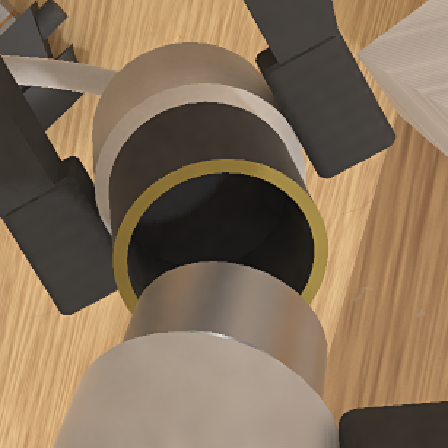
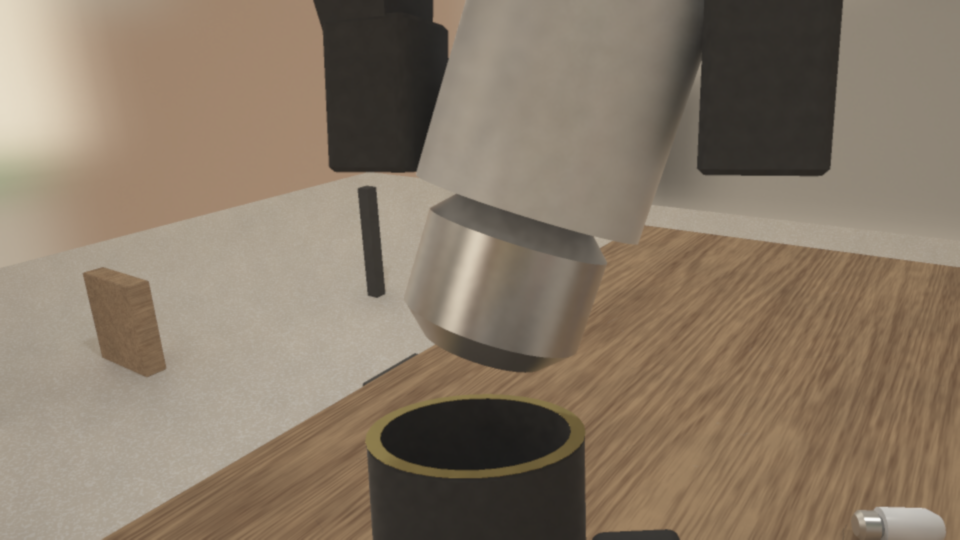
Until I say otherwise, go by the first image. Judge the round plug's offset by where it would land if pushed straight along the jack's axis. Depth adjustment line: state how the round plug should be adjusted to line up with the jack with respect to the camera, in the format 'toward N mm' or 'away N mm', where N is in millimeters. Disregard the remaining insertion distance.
toward 2 mm

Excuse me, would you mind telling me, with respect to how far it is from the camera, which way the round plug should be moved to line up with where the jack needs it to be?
Nearer the camera

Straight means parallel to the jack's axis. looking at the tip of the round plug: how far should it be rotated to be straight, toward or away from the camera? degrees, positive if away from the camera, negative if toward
+3°

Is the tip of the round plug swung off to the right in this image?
Yes.
